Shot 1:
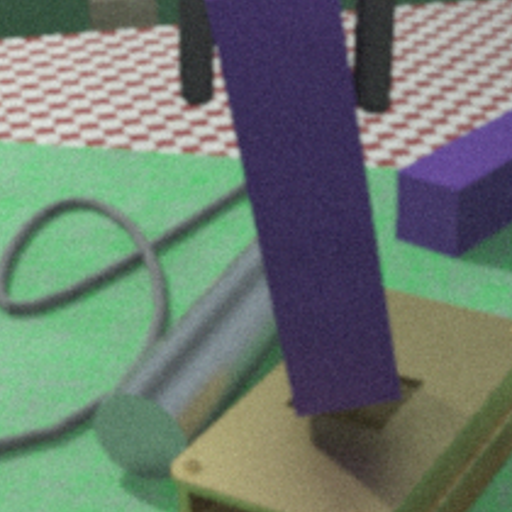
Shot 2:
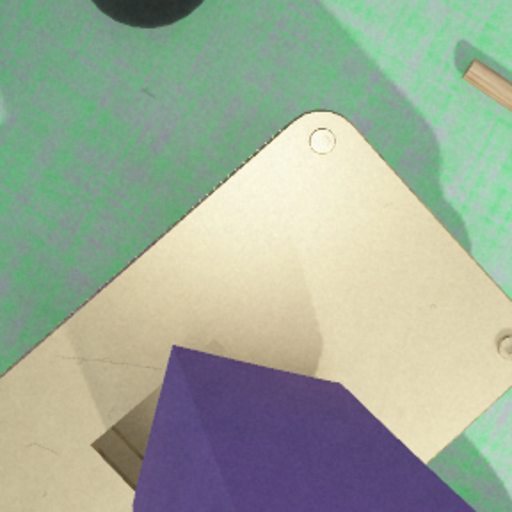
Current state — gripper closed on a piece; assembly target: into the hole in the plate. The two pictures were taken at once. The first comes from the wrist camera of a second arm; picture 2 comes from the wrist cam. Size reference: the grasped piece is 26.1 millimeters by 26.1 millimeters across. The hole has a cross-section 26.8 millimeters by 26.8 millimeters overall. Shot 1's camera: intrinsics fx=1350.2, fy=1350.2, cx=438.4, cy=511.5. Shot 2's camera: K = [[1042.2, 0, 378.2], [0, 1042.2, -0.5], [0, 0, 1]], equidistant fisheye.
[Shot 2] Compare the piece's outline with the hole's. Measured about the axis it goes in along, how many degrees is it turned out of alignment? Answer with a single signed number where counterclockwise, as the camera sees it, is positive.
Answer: +33.3 degrees
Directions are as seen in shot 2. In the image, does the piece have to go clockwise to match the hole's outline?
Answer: Yes.
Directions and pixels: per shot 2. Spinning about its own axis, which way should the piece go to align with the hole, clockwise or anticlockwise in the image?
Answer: It should go clockwise.
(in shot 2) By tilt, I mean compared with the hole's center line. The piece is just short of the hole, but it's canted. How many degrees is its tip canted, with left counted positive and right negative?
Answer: +8.2°
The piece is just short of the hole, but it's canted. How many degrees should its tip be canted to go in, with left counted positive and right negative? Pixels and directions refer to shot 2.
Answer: -8.2°
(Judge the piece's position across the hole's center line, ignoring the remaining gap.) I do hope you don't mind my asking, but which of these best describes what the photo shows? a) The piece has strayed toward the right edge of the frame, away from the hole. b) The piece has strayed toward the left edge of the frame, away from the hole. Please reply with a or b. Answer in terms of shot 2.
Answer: a
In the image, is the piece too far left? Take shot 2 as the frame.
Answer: No
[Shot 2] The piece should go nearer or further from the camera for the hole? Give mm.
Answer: Further, 3.8 mm.
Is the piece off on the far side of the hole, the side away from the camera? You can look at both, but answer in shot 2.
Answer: No
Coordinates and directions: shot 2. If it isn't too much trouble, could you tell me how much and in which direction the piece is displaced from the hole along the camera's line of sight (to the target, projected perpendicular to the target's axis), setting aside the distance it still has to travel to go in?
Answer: 3.8 mm toward the camera
